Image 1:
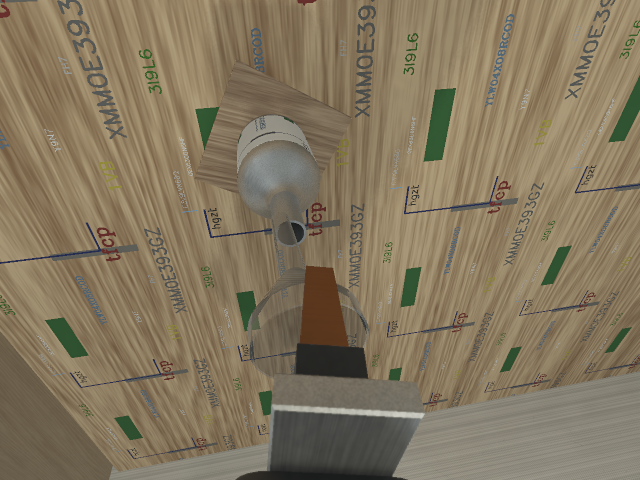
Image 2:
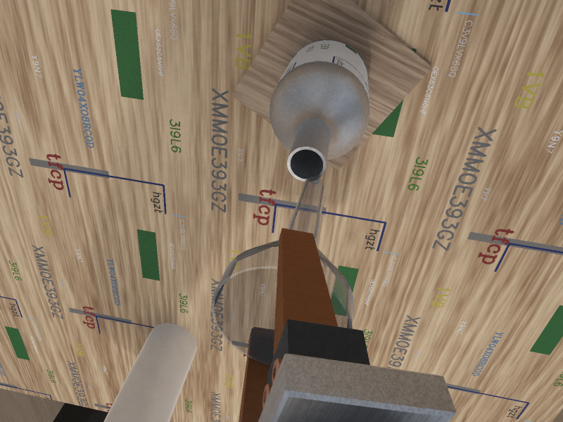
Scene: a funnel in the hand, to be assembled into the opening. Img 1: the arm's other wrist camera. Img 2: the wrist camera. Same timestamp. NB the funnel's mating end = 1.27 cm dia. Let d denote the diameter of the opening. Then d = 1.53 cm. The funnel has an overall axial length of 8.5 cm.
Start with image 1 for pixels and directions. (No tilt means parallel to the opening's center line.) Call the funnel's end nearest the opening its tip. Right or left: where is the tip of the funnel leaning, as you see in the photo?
left

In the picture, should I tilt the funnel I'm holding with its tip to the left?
No

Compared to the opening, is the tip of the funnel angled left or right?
Left.

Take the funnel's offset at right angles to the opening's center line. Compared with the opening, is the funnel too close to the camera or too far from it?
Too close

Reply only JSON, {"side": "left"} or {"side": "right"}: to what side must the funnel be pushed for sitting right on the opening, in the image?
{"side": "right"}

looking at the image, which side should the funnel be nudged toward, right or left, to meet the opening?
right
